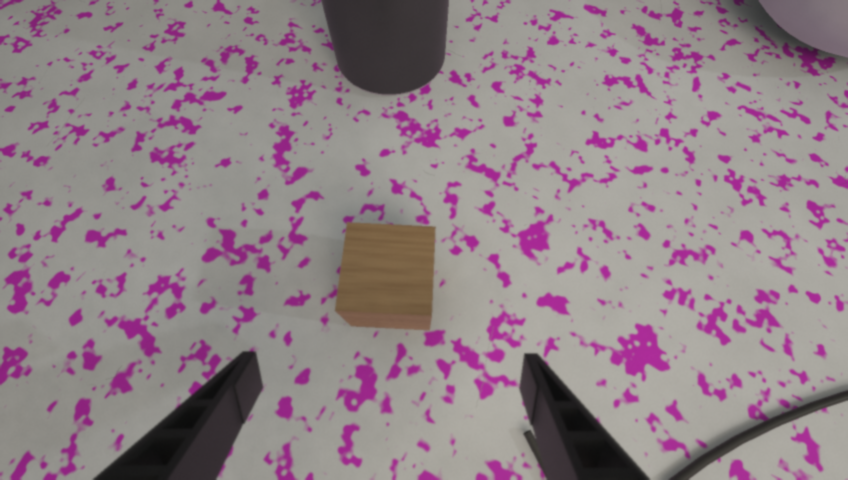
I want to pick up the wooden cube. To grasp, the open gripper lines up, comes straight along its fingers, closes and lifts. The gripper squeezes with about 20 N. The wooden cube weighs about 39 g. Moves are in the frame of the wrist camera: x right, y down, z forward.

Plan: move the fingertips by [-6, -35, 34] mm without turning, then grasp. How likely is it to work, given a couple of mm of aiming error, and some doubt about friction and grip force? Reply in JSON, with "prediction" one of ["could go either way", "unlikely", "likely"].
{"prediction": "could go either way"}

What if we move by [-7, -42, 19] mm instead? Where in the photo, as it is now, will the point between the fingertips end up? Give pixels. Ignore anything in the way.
[378, 244]

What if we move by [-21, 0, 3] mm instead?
[329, 367]
